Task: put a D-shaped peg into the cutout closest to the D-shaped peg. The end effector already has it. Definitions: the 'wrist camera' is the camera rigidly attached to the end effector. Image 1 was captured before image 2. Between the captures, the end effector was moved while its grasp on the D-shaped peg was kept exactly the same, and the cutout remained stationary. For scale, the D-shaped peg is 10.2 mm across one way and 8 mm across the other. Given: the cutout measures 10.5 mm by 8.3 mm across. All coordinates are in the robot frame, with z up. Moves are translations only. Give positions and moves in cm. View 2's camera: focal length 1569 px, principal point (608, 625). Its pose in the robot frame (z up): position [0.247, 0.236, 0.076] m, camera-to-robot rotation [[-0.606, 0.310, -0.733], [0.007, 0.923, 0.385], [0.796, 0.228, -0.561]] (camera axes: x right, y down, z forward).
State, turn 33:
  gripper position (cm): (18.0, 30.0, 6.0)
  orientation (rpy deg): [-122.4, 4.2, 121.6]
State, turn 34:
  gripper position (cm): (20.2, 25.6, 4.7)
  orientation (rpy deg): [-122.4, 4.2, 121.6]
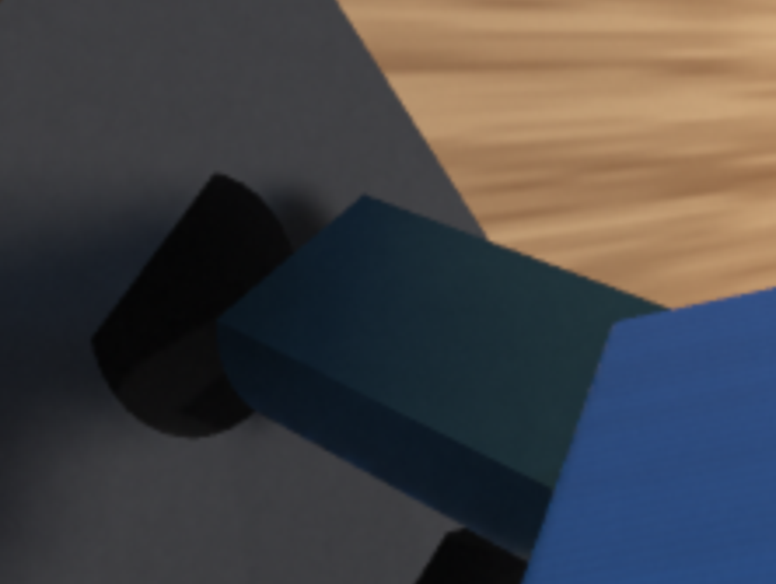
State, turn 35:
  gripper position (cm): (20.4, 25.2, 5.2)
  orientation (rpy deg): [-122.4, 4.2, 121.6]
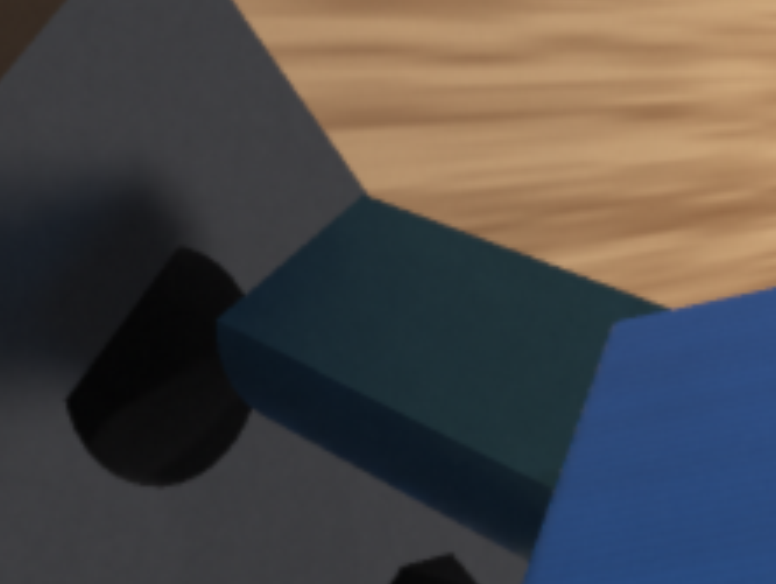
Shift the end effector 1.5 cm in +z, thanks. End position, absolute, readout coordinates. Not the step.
(20.4, 25.2, 6.7)

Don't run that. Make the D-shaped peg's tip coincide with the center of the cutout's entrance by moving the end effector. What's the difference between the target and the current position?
(0.3, 0.3, -0.7)

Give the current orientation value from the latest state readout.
[-122.4, 4.2, 121.6]
